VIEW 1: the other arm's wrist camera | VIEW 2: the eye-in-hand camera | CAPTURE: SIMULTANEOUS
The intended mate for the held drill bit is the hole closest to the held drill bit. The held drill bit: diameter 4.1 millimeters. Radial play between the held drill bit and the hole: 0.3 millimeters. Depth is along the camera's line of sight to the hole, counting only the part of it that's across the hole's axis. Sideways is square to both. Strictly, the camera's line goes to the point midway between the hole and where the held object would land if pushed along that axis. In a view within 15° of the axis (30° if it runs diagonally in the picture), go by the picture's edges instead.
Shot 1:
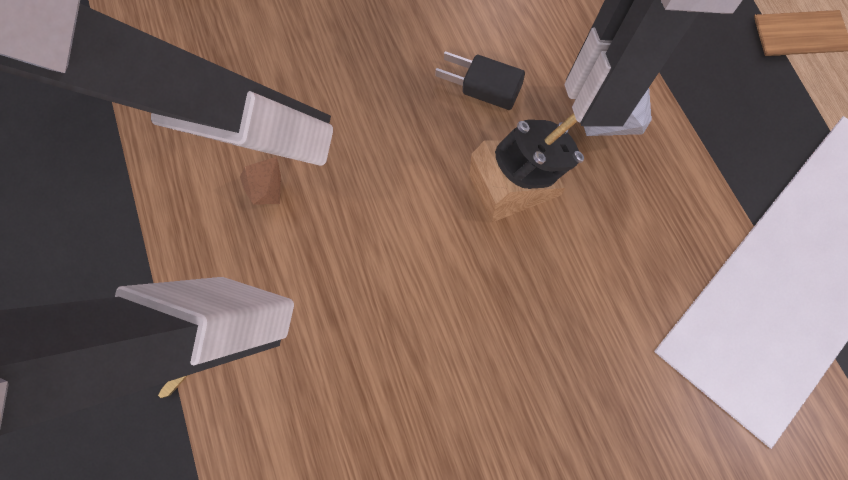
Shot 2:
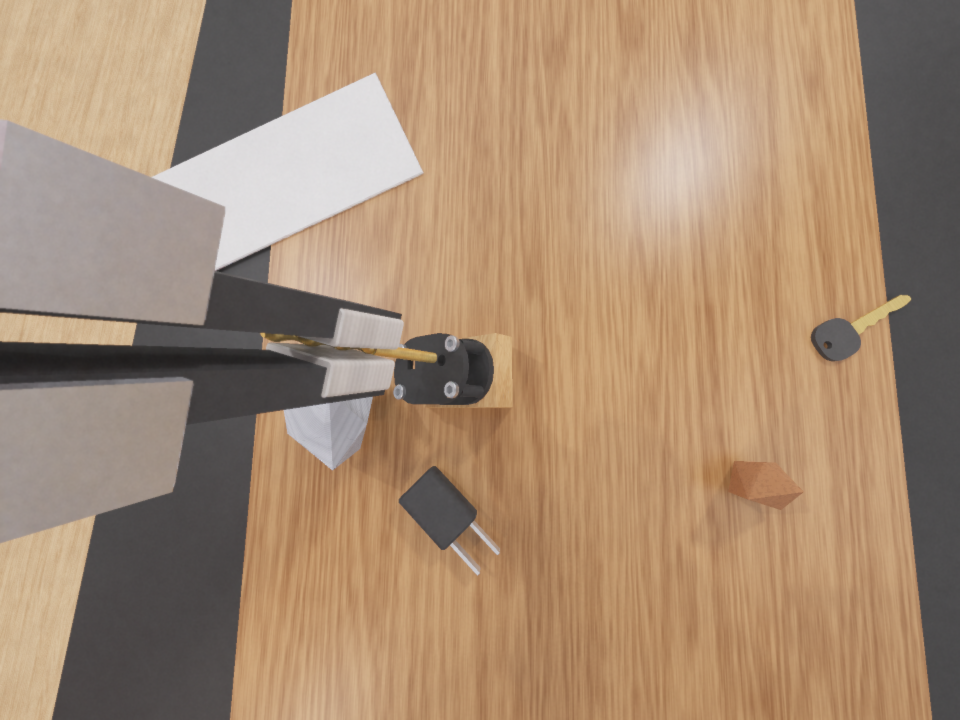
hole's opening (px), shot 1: (541,148)
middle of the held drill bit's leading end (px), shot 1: (547,142)
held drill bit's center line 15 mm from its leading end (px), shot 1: (568,122)
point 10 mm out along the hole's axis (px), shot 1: (555,136)
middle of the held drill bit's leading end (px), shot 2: (434,358)
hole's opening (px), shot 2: (441,360)
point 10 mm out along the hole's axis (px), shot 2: (422,357)
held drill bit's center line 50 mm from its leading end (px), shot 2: (311,340)
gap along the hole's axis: 5.5 mm
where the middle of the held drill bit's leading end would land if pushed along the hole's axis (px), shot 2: (444,359)
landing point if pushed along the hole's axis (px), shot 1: (539,148)
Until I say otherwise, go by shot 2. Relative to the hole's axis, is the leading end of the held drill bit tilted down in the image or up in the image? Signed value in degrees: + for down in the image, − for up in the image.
0.3
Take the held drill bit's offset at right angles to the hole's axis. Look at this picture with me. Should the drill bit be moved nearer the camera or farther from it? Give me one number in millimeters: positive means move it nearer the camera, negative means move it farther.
-1.5 mm
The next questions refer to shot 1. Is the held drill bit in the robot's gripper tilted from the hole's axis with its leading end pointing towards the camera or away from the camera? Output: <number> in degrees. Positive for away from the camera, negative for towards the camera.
0.2
